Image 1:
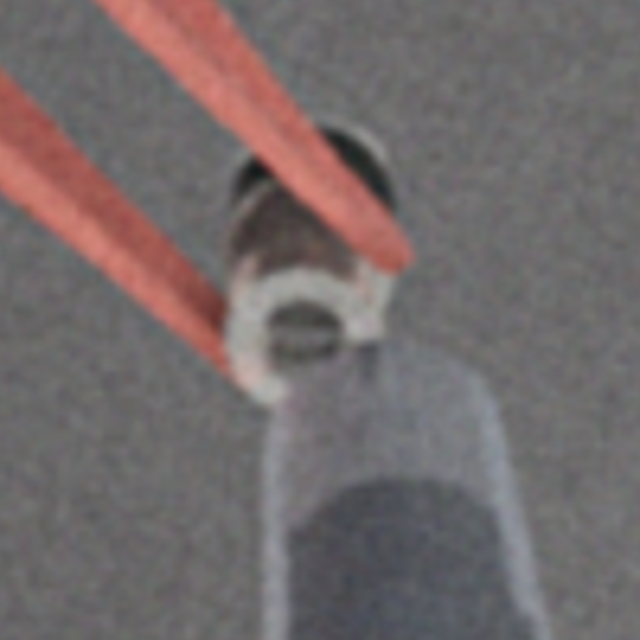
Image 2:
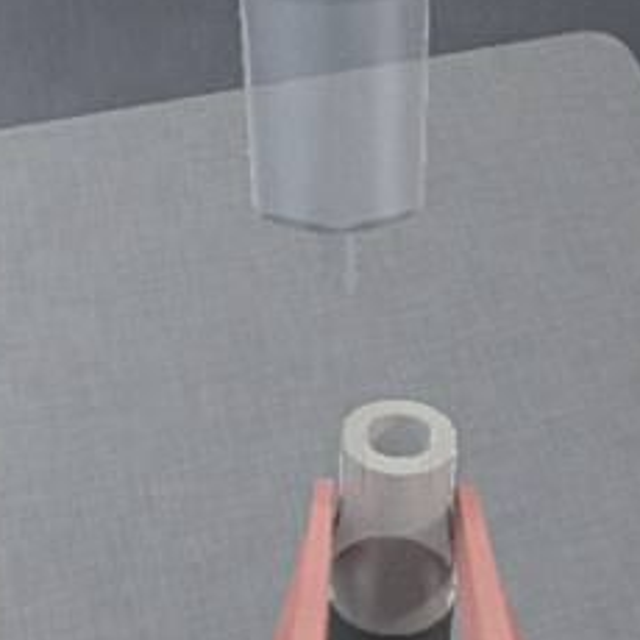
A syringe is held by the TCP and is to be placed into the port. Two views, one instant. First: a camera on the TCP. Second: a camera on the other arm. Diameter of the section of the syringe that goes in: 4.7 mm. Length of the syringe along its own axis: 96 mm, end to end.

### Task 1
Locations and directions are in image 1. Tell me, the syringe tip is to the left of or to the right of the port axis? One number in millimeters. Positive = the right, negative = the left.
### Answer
7
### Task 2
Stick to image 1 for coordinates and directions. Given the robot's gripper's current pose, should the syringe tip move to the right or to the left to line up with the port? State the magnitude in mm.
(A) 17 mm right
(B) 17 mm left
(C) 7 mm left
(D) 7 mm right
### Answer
C
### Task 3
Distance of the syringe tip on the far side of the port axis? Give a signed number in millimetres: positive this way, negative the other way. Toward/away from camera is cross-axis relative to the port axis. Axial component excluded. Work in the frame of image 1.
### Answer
-4
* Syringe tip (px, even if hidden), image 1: (378, 390)
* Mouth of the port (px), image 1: (302, 342)
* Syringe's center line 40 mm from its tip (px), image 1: (404, 618)
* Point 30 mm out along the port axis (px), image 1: (290, 480)
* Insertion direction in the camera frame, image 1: [0.02, -0.31, 0.95]
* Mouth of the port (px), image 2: (398, 435)
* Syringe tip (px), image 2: (340, 288)
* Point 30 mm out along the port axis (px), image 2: (411, 219)
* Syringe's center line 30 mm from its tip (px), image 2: (335, 34)
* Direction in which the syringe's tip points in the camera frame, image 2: [0.01, 0.89, 0.46]
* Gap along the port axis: 20 mm
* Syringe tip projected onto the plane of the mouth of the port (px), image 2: (337, 423)
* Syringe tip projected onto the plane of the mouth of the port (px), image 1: (378, 307)
